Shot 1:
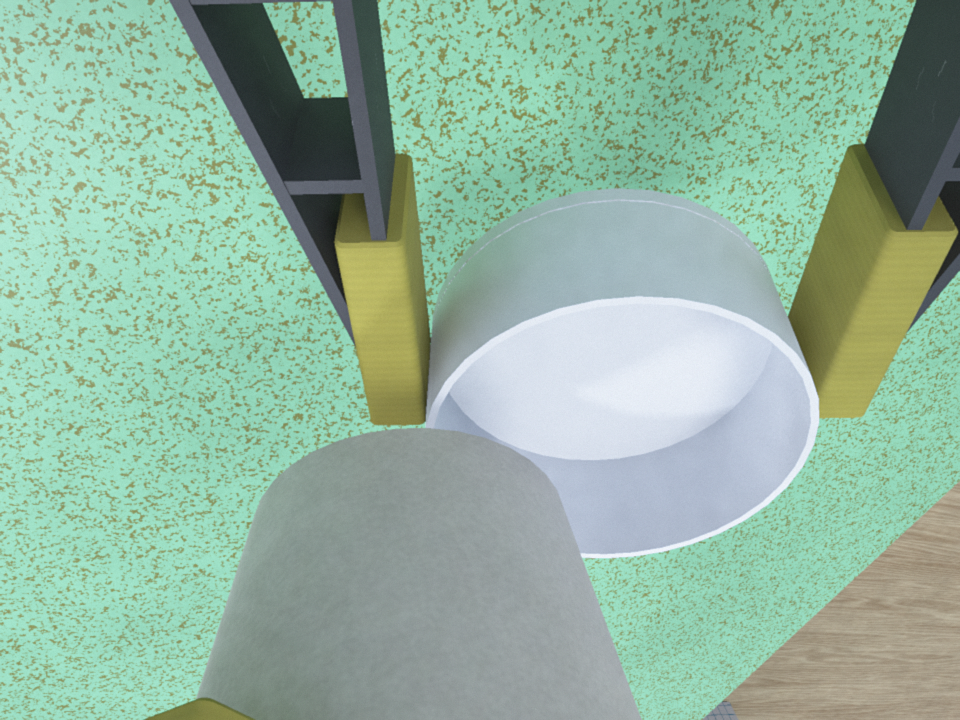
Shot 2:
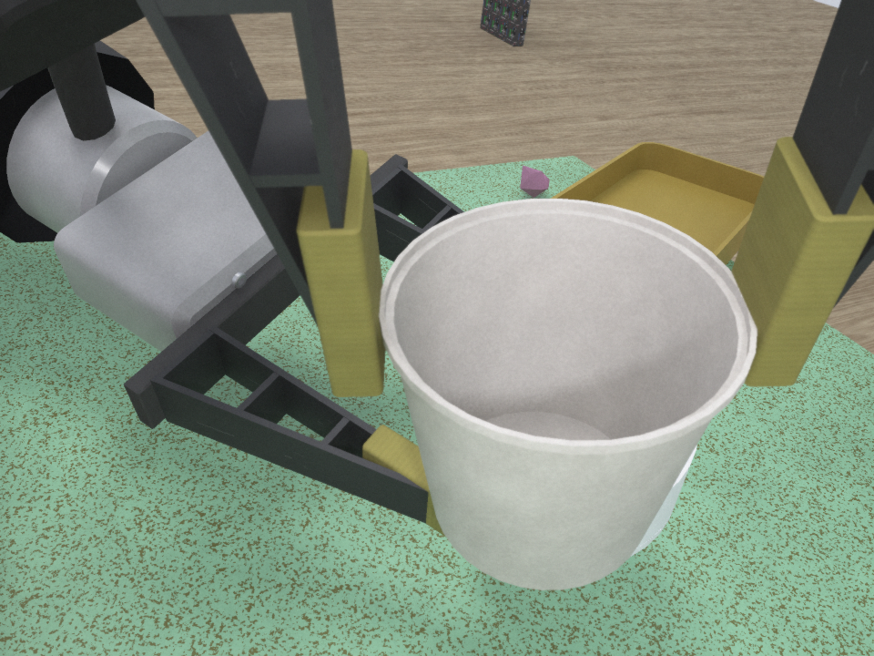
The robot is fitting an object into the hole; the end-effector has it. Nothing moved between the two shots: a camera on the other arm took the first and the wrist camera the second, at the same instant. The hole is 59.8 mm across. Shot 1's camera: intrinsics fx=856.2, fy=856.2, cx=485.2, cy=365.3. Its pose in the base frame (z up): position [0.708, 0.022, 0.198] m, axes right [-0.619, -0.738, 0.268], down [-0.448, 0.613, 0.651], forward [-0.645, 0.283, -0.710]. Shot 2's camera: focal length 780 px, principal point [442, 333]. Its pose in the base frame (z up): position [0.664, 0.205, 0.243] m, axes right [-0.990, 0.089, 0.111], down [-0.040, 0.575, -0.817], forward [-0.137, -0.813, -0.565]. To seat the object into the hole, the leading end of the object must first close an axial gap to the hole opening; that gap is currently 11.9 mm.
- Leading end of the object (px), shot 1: [411, 536]
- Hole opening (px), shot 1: [618, 447]
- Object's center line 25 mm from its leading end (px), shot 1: [415, 686]
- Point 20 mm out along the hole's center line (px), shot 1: [634, 553]
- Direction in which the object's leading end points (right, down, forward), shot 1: [-0.09, -0.66, 0.75]
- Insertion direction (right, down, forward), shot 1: [0.00, -0.69, 0.72]
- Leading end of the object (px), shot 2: [539, 491]
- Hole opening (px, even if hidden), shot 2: [576, 410]
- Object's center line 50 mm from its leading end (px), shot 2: [560, 327]
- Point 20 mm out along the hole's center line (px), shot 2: [585, 361]
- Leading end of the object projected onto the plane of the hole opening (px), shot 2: [536, 517]
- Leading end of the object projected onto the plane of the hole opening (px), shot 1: [415, 476]

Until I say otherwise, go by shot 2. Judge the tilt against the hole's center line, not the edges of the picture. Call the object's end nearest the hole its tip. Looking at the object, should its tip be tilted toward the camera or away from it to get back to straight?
away

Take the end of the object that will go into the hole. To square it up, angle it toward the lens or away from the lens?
Away from the lens

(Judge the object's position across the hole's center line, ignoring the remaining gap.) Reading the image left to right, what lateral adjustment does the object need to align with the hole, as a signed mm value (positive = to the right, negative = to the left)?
+6 mm

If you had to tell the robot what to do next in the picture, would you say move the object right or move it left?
I'd say move it right.

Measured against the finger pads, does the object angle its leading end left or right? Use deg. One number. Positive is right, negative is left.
-1

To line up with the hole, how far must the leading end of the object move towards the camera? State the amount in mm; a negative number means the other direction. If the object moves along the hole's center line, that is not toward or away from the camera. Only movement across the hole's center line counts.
-33

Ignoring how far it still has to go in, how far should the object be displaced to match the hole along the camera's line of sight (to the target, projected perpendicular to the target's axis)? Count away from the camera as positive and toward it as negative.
+33 mm
